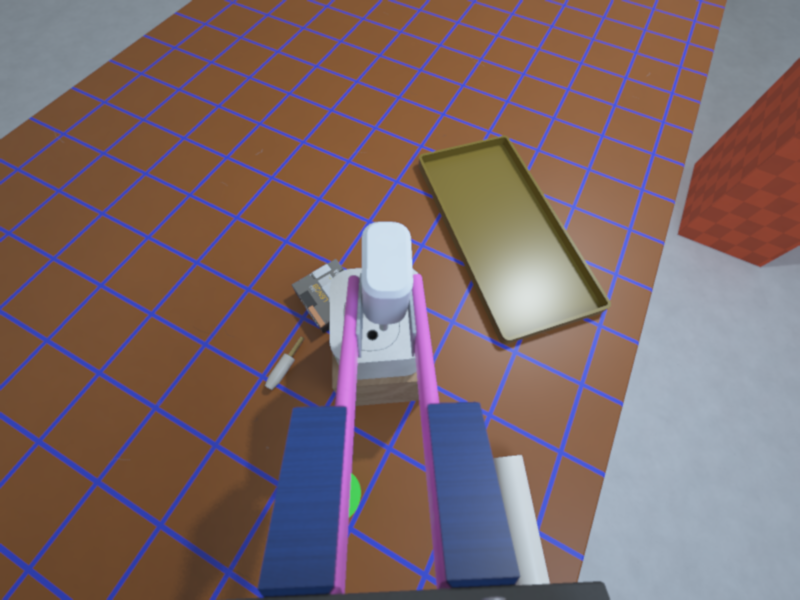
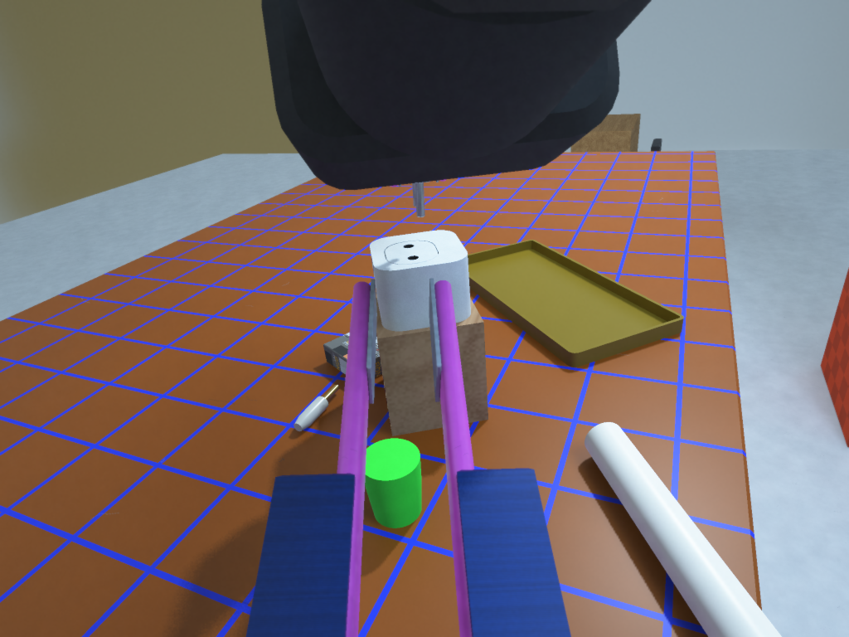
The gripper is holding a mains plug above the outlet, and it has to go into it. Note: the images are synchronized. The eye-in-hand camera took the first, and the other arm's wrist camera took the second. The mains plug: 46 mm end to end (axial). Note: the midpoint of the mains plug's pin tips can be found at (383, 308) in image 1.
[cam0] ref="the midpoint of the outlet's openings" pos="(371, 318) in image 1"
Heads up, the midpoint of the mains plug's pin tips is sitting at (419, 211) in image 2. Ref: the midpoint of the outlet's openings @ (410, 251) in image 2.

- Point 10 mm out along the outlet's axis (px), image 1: (370, 310)
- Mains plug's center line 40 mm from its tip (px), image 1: (386, 264)
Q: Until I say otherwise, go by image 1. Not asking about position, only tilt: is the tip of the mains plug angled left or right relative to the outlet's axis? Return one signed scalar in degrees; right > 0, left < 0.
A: -2
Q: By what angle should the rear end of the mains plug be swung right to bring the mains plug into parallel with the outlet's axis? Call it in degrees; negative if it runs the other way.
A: -2
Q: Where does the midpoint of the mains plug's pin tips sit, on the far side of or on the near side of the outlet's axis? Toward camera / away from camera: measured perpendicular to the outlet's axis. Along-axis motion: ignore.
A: Near side
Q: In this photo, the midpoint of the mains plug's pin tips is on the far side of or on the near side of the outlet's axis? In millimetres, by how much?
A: Near side, 5.2 mm
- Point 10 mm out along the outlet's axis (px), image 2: (408, 234)
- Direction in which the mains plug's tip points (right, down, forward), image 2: [0.05, 0.89, 0.46]
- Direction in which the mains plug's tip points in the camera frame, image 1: [-0.07, 0.42, 0.90]
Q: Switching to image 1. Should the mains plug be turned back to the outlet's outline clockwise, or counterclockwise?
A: counterclockwise
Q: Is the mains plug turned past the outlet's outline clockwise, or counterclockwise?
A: clockwise
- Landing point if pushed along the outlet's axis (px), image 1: (383, 326)
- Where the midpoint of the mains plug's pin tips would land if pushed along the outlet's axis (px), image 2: (423, 253)
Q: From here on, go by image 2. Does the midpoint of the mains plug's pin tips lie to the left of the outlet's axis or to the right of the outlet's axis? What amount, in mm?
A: Right, 6.8 mm
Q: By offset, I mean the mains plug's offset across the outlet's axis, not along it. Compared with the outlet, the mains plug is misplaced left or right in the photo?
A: Right
